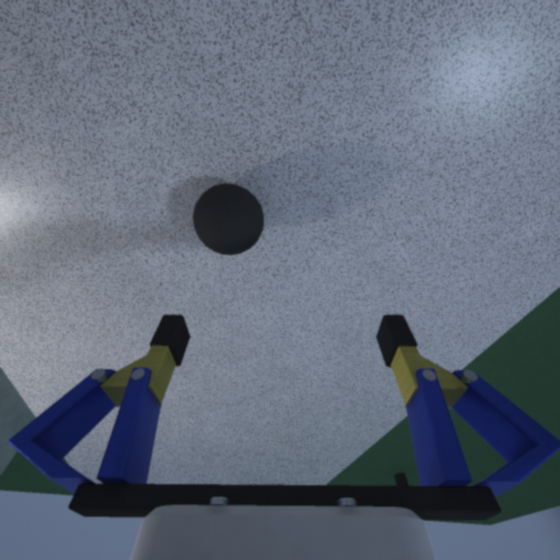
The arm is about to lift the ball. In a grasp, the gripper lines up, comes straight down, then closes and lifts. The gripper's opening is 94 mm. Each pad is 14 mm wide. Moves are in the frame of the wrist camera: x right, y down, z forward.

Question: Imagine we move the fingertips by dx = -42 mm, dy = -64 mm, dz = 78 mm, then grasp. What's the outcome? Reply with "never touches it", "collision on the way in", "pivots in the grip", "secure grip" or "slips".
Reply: secure grip
